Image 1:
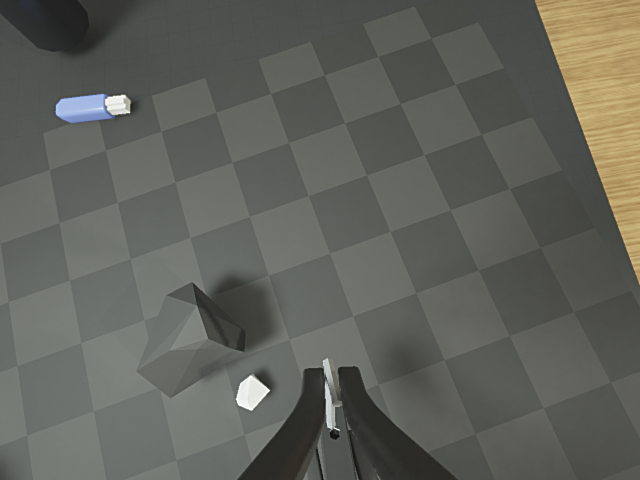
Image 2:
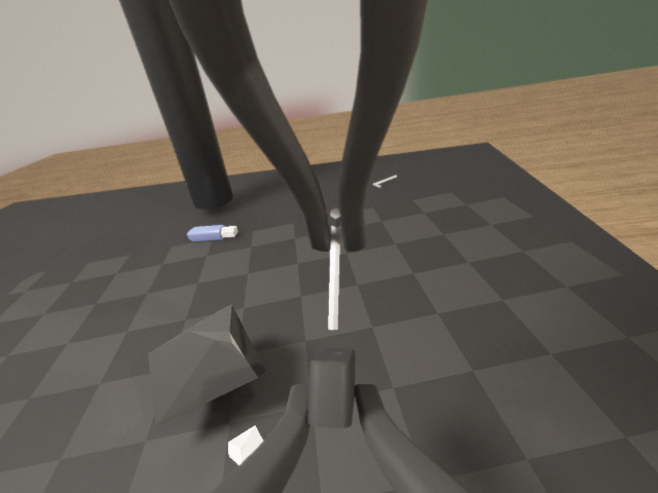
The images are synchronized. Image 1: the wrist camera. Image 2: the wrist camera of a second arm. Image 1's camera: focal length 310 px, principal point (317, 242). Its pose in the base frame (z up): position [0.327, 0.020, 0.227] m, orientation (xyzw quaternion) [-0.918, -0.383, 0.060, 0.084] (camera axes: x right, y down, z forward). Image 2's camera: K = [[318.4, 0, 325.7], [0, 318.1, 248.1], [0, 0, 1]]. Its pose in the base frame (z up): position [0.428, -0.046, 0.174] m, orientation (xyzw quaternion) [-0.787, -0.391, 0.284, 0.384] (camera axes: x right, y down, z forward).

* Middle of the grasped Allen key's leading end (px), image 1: (330, 424)
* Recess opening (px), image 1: (334, 433)
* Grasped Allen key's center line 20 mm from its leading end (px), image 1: (329, 395)
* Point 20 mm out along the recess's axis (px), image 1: (333, 406)
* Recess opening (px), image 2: (336, 352)
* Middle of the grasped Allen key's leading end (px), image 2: (332, 330)
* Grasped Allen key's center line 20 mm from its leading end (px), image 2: (334, 271)
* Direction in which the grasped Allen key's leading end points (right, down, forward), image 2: [-0.03, 0.98, -0.19]
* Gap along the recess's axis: 7.4 mm
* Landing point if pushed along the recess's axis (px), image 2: (332, 352)
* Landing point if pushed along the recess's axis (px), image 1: (331, 434)
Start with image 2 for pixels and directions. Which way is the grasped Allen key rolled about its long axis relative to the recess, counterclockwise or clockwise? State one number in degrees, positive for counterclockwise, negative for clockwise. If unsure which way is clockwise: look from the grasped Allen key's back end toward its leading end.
+4
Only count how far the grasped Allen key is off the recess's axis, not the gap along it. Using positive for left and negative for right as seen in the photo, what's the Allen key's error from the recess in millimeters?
+1.4 mm
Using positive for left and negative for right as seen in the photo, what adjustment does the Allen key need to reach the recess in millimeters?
-1.4 mm
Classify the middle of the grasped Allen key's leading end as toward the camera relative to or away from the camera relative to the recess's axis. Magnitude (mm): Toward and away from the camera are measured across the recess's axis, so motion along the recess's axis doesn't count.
0.1 mm away
